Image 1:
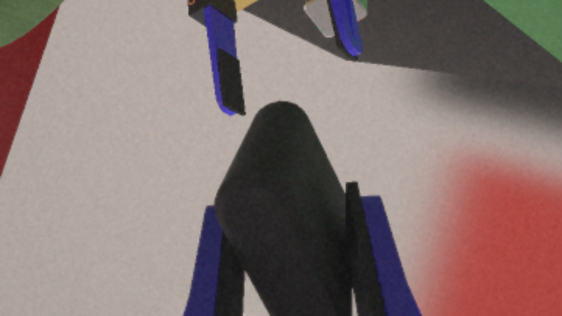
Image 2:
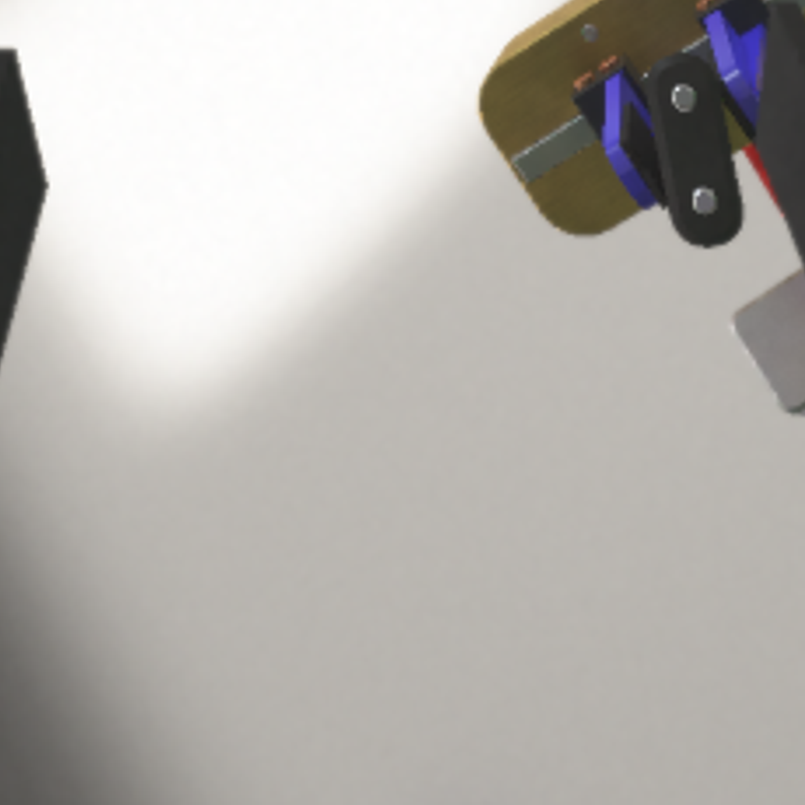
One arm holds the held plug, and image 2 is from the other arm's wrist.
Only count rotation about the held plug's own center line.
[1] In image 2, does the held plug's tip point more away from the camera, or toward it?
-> toward

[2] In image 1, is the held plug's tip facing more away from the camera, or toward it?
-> away

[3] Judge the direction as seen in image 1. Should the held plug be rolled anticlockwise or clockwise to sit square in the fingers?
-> clockwise
